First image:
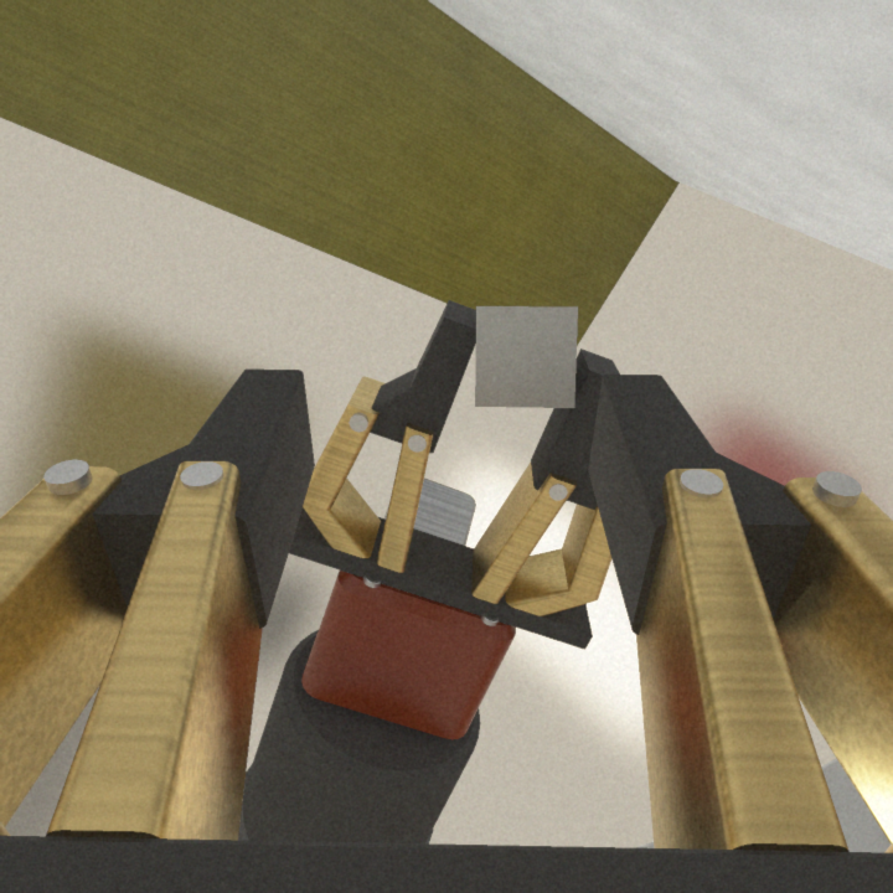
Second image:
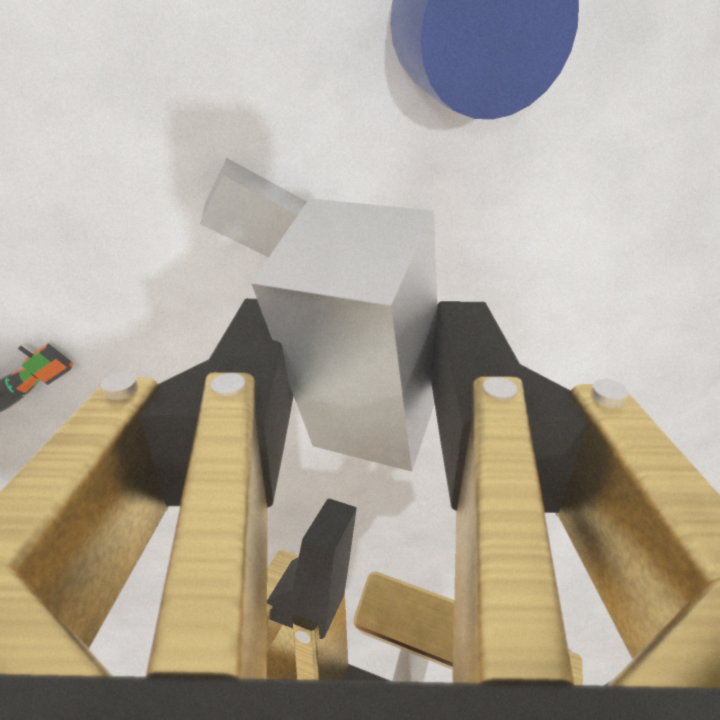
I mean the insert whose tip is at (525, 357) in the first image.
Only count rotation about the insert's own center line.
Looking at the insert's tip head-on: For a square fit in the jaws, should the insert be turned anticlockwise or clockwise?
clockwise

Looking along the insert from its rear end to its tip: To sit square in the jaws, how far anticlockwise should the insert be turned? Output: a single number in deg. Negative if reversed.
19.3
